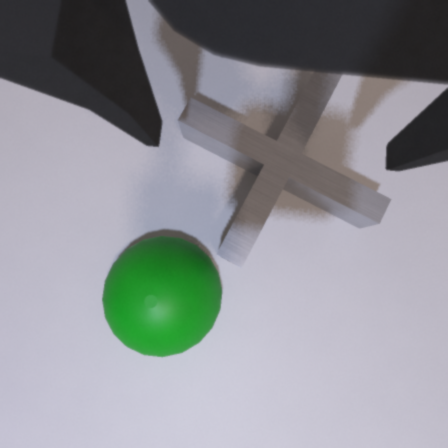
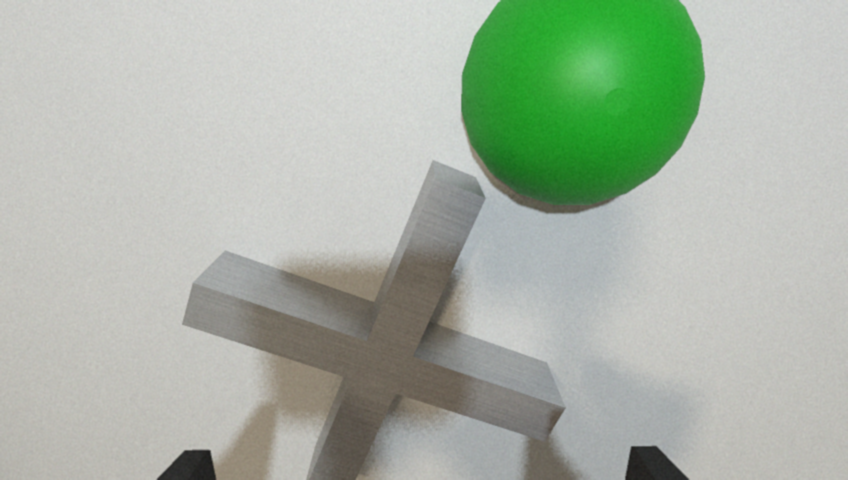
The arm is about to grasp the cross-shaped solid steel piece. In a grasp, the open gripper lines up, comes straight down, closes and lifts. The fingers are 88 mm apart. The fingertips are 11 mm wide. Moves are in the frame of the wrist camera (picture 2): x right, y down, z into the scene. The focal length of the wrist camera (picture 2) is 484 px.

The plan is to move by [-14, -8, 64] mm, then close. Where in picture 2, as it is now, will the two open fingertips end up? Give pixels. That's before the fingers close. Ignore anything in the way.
[254, 356] and [509, 354]

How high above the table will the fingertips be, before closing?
18 mm

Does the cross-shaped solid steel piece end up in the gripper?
Yes.
